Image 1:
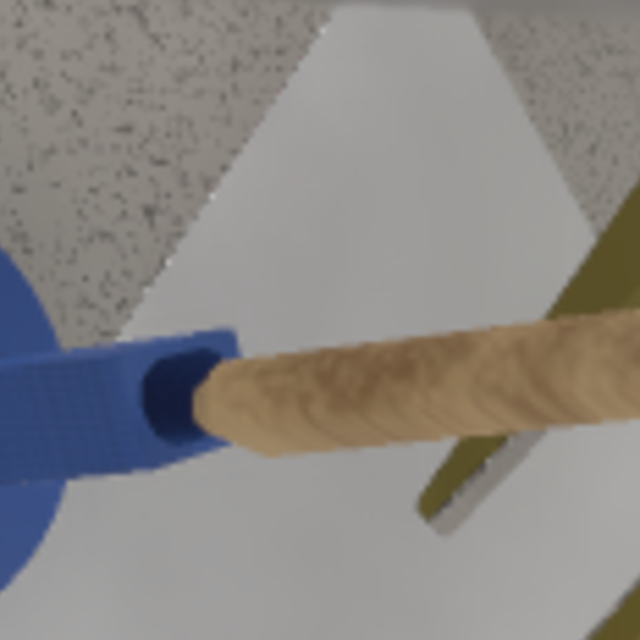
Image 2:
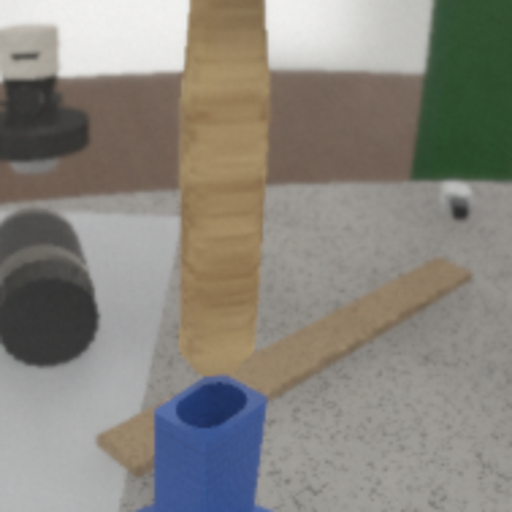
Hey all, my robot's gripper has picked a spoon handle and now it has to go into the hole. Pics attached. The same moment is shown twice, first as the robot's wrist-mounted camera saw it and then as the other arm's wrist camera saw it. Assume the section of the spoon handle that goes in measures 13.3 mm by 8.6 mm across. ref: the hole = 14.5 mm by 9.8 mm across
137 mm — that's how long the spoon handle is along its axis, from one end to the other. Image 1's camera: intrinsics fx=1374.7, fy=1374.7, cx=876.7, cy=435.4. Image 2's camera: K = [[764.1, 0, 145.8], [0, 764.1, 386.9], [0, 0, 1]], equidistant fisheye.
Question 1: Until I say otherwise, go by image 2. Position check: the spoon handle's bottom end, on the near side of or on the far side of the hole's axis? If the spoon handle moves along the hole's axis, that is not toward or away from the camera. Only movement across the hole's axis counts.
far side

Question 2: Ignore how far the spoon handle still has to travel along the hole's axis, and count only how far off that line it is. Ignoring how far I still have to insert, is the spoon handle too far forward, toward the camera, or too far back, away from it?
It's too far back.

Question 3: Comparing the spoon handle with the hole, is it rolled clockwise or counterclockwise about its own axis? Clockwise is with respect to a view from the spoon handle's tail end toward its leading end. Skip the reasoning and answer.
clockwise

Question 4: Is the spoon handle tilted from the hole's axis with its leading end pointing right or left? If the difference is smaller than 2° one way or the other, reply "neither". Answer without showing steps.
neither
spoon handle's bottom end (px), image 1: (220, 413)
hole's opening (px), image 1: (192, 396)
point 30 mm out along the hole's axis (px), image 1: (429, 367)
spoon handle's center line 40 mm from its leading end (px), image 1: (557, 374)
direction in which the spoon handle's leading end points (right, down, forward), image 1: [-0.96, 0.09, 0.27]
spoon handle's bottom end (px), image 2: (216, 366)
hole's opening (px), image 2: (211, 404)
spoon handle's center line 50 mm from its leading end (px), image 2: (225, 85)
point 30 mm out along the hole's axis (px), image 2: (220, 251)
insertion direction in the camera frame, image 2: [0.00, 0.81, 0.59]
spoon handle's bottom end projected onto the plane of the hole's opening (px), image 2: (214, 392)
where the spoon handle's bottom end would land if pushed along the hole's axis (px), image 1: (176, 418)
